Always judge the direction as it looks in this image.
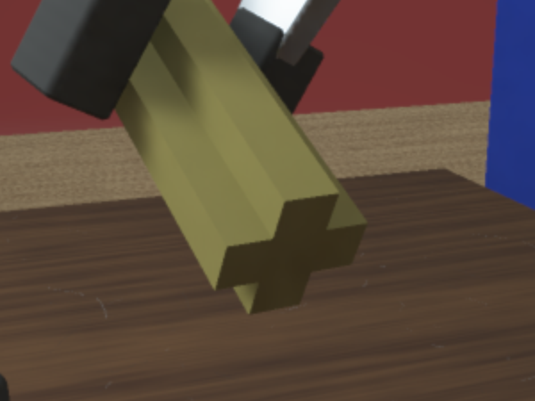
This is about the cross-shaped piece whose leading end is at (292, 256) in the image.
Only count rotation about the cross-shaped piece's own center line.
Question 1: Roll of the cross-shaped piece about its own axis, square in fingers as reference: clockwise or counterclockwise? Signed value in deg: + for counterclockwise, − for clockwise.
29.8
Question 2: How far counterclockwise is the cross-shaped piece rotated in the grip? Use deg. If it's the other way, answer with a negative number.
29.8
